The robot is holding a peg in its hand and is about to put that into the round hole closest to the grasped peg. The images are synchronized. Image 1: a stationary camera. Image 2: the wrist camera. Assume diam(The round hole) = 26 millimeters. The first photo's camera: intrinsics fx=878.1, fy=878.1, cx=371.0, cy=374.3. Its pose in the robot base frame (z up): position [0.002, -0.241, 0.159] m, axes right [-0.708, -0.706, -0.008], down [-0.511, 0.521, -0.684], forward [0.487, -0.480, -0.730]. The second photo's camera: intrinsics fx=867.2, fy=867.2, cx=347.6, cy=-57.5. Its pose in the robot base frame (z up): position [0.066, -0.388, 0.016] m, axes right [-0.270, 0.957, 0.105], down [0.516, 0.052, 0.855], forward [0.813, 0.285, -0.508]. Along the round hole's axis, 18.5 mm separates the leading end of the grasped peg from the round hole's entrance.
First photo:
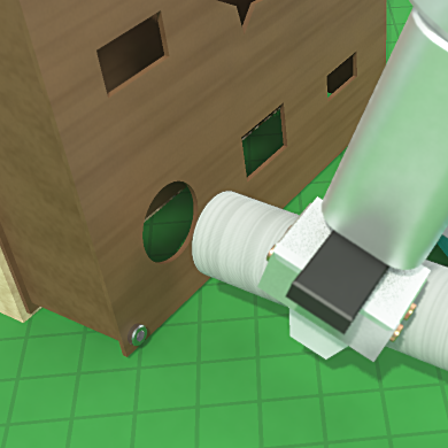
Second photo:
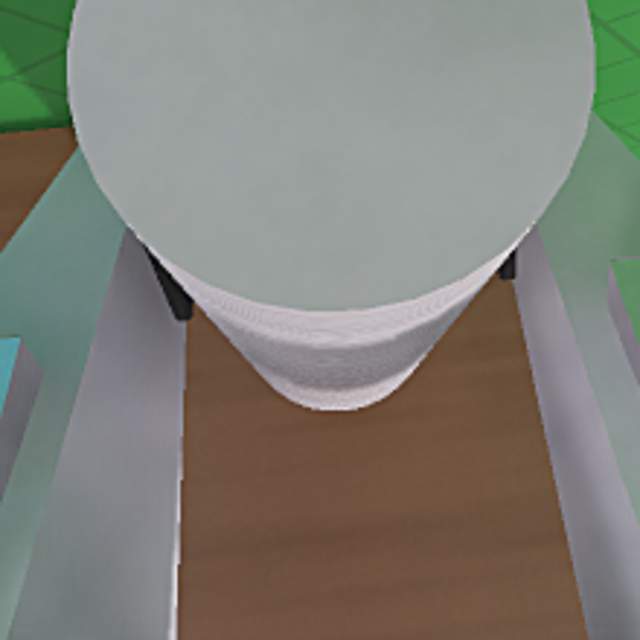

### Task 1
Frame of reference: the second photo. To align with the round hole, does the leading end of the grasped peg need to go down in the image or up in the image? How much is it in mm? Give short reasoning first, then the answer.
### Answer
Tip at [335, 299], round hole at [335, 298]
Gap along the axis ≈ 18.5 mm
Pushed straight in, it lands at [336, 318]
Its miss has a component of 20.2 px down in the image
Scale that way ≈ 7.22 px/mm
Offset = 20.2 / 7.22 = 2.8 mm
Answer: 2.8 mm up

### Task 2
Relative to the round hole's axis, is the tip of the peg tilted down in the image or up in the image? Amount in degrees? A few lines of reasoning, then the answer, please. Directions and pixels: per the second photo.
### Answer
Tip at [335, 299]
50 mm back along its center line: [334, 198]
If it were straight, that would be at [329, 200]
The difference has a component of 1.5 px up in the image
At about 12.6 px/mm, that's 1.5 / 12.6 = 0.1 mm
Its tail end leans asin(0.1 / 50) = 0° that way
Answer: 0°
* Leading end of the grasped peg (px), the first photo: [219, 233]
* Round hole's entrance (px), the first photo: [171, 223]
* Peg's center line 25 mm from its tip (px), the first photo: [290, 260]
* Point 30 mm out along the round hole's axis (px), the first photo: [252, 253]
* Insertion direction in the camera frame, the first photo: [-0.87, -0.35, 0.34]
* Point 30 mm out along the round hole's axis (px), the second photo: [333, 259]
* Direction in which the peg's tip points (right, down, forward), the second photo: [-0.01, 0.51, 0.86]
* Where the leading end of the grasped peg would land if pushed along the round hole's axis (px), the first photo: [169, 215]

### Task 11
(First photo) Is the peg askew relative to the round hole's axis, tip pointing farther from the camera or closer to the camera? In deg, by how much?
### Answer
0°

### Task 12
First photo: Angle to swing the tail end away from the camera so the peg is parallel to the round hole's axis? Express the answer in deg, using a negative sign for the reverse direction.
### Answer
0
